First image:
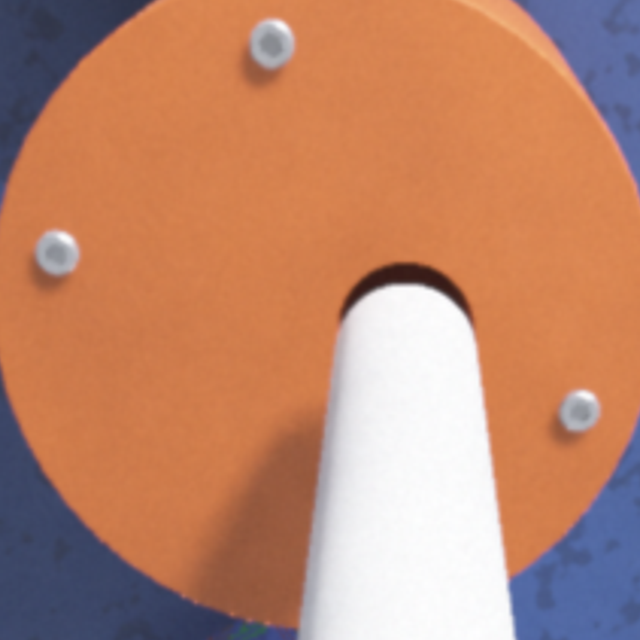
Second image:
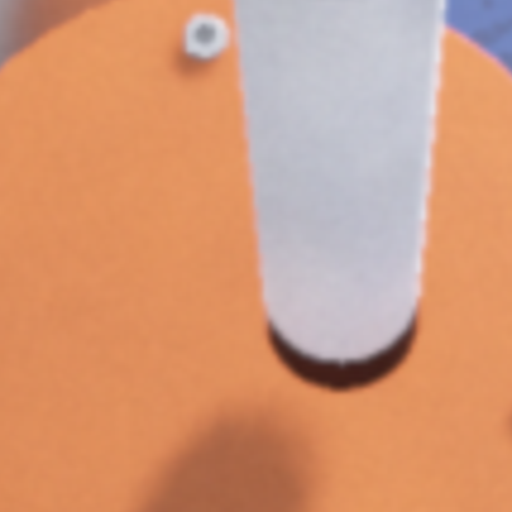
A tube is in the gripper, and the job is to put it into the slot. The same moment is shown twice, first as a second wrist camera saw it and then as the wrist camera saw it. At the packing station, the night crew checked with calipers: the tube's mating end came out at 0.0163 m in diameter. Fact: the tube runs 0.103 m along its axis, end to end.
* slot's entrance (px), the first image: (405, 332)
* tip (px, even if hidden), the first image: (405, 353)
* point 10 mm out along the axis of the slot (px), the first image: (405, 356)
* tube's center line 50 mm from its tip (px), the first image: (405, 519)
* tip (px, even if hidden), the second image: (340, 288)
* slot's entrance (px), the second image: (341, 316)
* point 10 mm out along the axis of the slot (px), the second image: (341, 288)
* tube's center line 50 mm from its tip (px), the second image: (339, 108)
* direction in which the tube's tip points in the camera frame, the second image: [-0.02, 0.25, 0.97]
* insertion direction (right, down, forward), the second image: [-0.02, 0.25, 0.97]
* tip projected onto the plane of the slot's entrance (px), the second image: (341, 315)
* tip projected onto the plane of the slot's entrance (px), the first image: (405, 330)
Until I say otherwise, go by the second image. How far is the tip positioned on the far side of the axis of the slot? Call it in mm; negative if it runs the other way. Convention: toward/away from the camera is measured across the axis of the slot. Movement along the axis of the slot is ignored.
0.2
